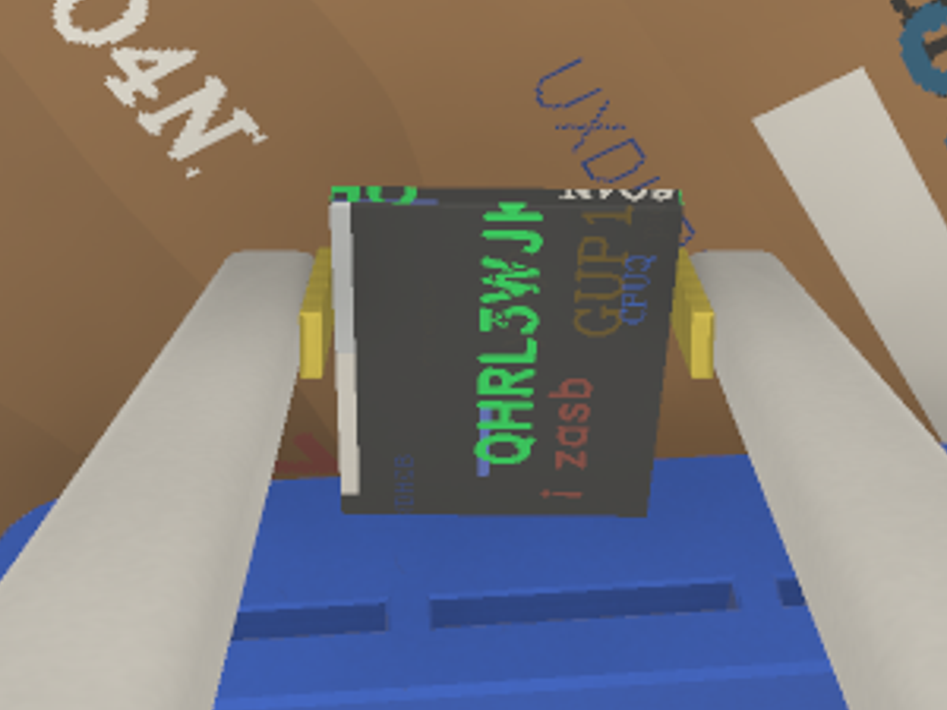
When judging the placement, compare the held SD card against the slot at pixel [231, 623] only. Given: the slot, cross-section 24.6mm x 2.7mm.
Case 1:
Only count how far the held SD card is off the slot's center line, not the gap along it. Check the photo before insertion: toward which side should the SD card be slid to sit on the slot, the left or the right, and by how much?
The left, 21.1 mm

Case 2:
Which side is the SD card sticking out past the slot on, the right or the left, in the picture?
right

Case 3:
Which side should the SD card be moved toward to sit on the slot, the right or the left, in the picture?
left

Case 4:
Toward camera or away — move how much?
4.2 mm toward the camera.

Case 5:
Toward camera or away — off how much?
4.2 mm away from the camera.

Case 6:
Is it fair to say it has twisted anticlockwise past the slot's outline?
No

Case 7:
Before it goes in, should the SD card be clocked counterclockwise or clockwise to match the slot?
counterclockwise

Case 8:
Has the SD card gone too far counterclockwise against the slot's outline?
No
